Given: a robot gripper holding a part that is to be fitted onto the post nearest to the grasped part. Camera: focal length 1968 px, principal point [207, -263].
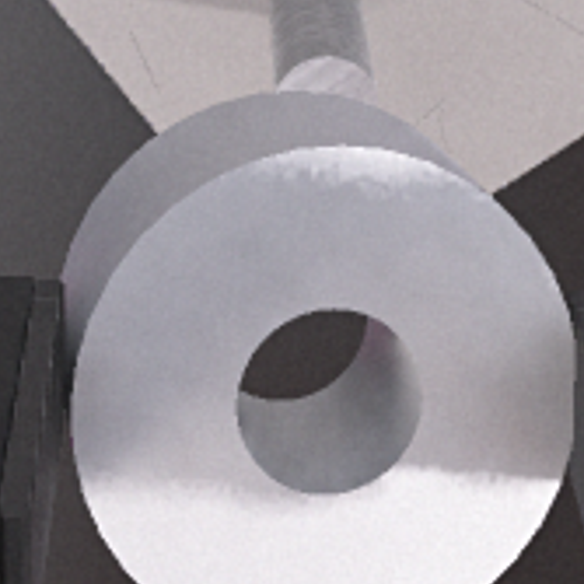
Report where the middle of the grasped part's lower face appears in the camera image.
[285, 317]
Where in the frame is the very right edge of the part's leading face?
[506, 287]
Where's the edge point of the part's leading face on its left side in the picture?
[55, 349]
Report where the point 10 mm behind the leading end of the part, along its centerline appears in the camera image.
[313, 370]
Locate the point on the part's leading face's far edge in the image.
[312, 539]
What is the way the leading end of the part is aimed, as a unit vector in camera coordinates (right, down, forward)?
[-0.14, -0.05, 0.99]
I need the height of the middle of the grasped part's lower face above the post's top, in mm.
33.4 mm
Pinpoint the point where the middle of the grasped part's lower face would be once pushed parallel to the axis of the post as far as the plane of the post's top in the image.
[273, 103]
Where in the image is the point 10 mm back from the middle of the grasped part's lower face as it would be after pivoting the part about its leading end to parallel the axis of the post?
[289, 403]
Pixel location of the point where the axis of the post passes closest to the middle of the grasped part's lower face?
[351, 319]
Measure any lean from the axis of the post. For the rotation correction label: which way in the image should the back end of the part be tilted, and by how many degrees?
Left, 9.7°
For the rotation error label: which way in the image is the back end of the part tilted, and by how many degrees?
Right, 9.7°
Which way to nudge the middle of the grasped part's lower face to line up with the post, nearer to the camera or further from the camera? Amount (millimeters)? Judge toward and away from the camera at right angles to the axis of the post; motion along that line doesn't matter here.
Further, 0.5 mm
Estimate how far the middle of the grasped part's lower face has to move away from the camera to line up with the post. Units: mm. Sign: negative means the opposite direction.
+0.5
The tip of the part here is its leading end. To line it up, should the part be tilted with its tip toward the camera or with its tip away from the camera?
Tilt it 12.0° with its tip toward the camera.
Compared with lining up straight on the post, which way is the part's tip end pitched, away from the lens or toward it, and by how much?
Away from the lens, 12.0°
